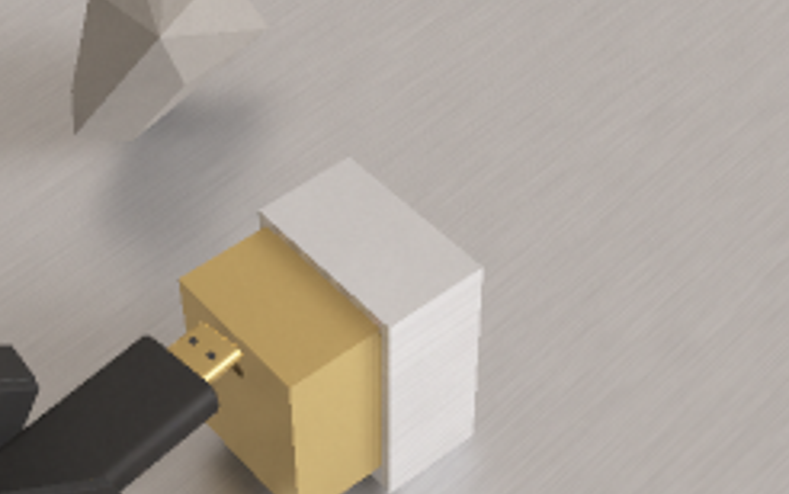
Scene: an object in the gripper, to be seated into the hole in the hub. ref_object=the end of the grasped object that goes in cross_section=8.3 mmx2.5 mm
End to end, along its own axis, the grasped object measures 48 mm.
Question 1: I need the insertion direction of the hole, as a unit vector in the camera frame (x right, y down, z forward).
[0.79, -0.48, 0.39]
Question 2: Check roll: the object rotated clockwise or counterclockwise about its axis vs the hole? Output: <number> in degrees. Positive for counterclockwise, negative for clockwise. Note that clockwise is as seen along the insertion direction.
1
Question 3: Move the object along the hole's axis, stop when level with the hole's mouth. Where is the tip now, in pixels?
(237, 329)
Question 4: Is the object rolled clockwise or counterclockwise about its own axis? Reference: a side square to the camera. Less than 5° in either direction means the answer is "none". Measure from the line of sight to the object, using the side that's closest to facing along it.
counterclockwise
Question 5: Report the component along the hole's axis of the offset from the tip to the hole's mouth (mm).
2.6 mm
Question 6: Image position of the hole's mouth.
(224, 356)
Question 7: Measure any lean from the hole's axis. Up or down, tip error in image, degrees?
Up 7°
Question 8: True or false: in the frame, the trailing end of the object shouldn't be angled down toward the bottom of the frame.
True
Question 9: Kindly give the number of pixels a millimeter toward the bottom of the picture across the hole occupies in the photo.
7.2
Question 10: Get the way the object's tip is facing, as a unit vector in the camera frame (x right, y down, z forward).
[0.72, -0.57, 0.41]
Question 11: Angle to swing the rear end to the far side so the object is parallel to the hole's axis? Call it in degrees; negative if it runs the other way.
1
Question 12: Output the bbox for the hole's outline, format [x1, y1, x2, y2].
[206, 335, 243, 377]
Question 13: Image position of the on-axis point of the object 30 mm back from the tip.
(46, 480)
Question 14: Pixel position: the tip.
(222, 339)
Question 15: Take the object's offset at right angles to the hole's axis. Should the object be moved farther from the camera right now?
Yes
